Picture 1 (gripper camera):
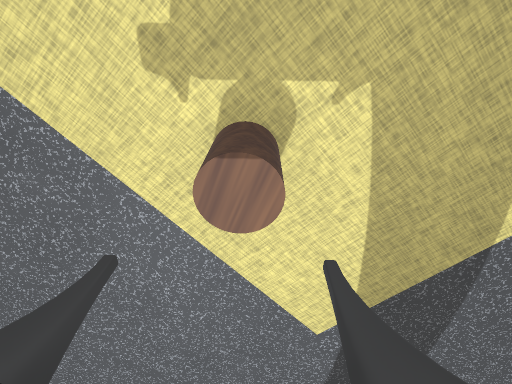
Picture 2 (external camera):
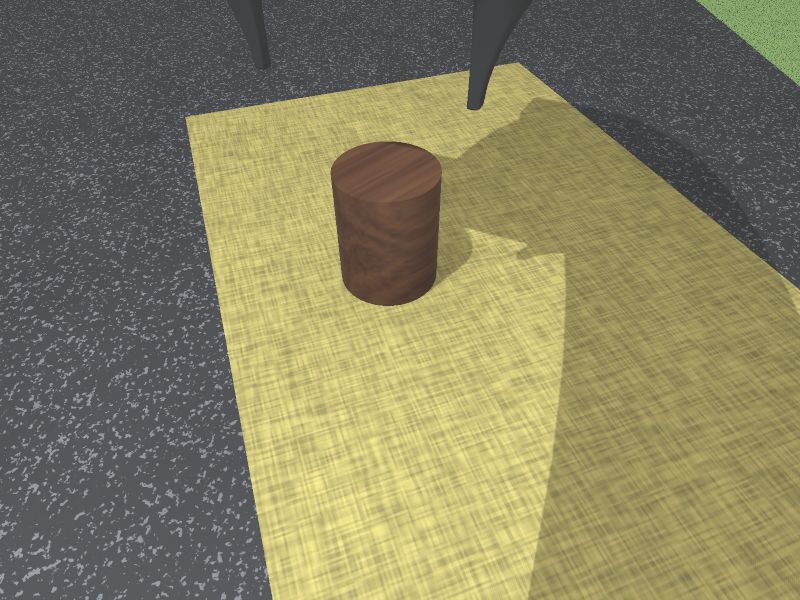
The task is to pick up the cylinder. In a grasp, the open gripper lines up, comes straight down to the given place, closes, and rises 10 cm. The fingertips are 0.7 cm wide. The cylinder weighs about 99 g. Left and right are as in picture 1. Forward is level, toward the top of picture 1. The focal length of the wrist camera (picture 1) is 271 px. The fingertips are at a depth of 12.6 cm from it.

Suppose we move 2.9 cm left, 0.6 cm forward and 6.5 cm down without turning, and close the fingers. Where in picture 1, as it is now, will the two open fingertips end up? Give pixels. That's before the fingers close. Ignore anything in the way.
[117, 185] and [260, 187]

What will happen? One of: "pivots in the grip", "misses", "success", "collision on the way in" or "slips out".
collision on the way in

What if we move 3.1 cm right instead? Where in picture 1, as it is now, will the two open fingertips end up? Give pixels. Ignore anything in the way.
[182, 260] and [390, 265]

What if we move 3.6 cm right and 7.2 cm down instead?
[217, 188] and [355, 191]
